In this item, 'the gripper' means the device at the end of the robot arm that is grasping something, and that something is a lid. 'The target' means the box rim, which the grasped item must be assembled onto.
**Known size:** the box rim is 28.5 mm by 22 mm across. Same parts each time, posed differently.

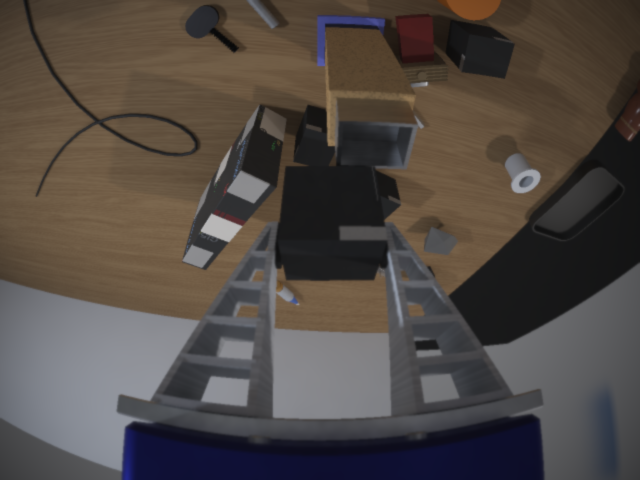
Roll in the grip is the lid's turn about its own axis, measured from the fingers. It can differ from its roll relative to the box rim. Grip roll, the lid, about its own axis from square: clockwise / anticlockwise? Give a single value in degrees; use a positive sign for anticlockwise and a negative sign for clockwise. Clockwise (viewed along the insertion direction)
0

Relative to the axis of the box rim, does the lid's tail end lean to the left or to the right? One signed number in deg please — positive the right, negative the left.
0

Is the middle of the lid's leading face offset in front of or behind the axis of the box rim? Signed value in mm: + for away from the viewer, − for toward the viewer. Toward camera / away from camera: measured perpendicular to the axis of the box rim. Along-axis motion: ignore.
18.8

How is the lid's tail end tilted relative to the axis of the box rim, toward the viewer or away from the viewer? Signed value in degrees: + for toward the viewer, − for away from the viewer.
0

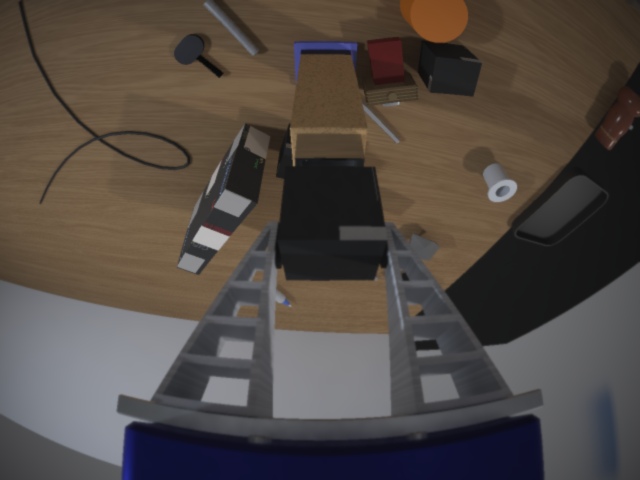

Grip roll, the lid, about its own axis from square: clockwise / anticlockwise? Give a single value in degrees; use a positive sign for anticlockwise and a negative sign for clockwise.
0

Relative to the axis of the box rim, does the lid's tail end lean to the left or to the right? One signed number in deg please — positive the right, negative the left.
0

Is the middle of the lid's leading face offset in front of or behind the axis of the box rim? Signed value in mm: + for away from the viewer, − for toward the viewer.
0.0

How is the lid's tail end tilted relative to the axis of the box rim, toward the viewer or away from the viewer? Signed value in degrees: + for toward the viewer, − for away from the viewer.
0

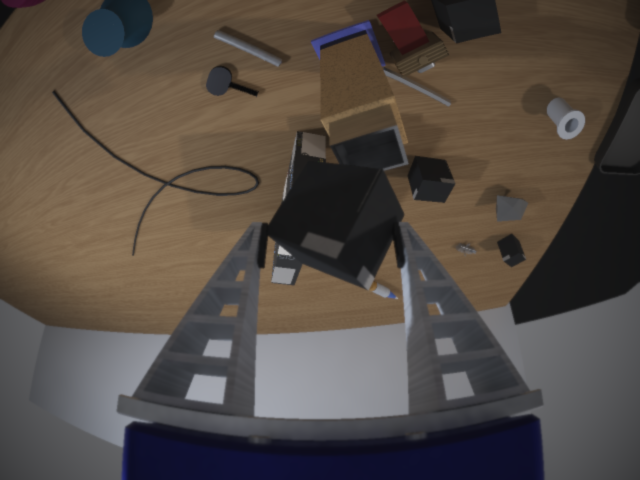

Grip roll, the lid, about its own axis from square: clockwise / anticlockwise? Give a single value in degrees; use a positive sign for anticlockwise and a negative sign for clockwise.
32

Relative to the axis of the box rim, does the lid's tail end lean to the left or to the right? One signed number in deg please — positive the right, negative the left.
-31

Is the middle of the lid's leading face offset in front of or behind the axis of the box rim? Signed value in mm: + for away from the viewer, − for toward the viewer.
2.8

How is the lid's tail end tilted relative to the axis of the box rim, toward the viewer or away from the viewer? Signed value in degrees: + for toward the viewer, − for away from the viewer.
-12

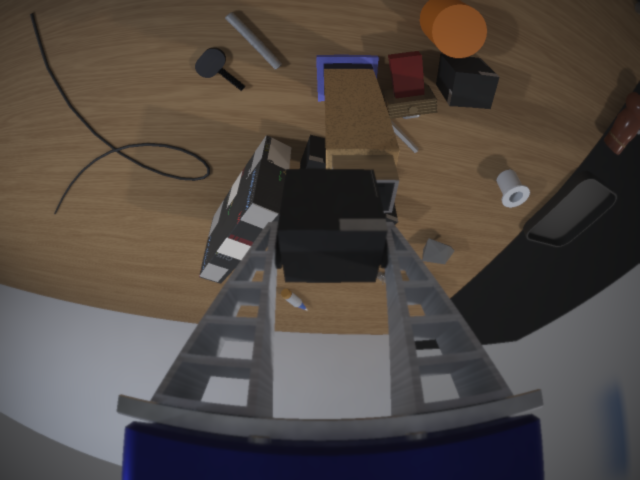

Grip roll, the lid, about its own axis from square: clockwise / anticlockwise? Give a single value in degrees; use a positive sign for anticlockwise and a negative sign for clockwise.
0

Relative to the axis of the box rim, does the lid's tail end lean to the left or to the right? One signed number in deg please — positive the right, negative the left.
1

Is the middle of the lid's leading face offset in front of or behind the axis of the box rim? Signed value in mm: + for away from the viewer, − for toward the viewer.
-8.9

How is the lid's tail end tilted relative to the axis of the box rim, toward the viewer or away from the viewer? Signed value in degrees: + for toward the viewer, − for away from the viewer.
9

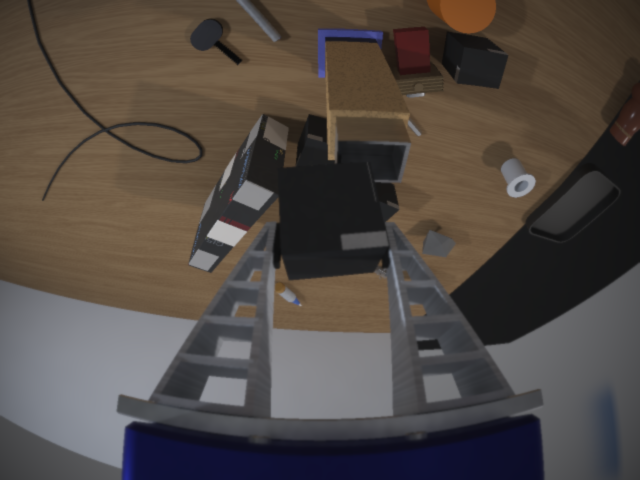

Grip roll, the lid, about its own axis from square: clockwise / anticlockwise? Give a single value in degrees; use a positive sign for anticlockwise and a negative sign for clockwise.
0

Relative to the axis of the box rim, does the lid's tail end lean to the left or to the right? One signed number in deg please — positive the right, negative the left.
4

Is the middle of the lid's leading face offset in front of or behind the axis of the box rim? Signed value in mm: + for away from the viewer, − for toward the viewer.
4.7

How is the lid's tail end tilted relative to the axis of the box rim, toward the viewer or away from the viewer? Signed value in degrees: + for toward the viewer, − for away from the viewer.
-11

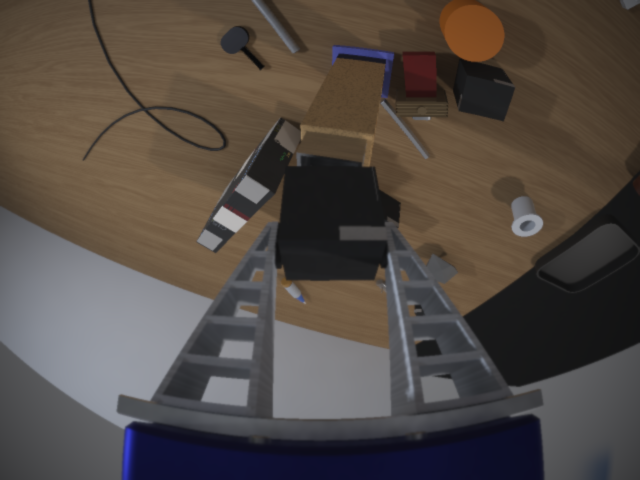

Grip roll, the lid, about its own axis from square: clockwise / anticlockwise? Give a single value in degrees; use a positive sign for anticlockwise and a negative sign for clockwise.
0

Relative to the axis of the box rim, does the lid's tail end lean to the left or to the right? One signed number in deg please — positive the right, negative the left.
13

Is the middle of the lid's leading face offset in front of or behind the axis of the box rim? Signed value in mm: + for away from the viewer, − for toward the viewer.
-3.4

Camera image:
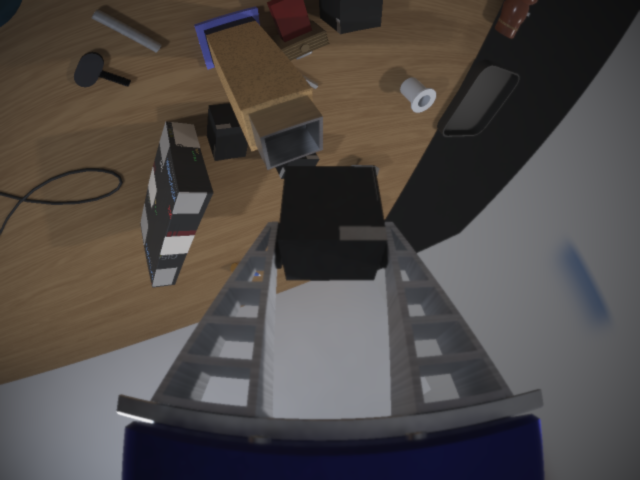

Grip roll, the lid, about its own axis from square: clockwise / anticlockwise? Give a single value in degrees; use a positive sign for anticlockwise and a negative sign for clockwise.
0

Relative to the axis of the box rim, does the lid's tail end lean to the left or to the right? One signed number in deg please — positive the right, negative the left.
-21

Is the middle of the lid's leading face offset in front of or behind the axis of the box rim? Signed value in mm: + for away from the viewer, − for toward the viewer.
5.2

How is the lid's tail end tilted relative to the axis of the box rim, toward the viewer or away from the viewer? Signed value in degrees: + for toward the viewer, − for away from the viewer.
17

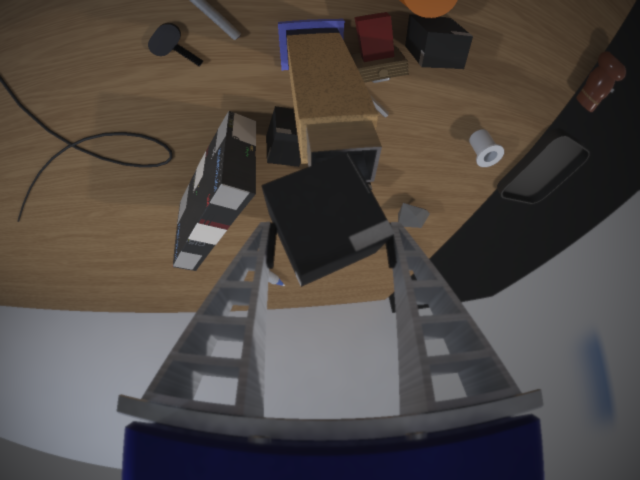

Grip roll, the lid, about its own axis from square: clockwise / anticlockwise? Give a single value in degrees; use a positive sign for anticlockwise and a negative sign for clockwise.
-4

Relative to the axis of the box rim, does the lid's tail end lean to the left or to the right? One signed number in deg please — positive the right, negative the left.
15

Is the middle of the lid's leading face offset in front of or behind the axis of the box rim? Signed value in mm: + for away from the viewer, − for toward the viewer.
-3.8

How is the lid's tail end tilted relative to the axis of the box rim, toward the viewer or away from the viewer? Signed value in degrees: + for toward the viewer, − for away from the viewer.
-16
